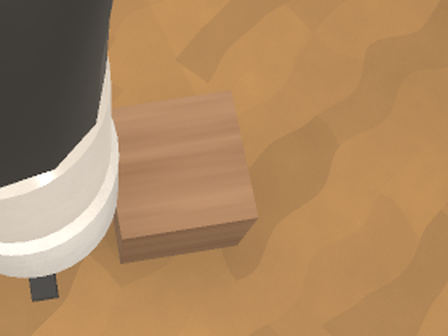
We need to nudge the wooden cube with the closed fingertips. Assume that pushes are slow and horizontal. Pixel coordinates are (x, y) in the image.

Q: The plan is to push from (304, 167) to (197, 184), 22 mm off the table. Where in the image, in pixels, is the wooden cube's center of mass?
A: (172, 182)

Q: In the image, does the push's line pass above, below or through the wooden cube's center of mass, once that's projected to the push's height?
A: Through it

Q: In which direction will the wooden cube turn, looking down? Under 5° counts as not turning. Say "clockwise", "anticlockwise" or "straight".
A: straight
